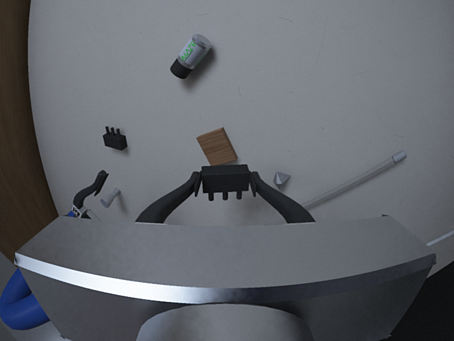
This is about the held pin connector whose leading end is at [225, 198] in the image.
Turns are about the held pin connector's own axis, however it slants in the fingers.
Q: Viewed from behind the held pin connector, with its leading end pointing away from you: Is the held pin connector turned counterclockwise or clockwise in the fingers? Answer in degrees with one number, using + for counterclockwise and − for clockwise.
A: +4.9
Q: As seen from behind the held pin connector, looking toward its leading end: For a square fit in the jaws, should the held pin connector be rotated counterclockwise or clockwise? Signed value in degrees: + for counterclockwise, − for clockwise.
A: -4.9
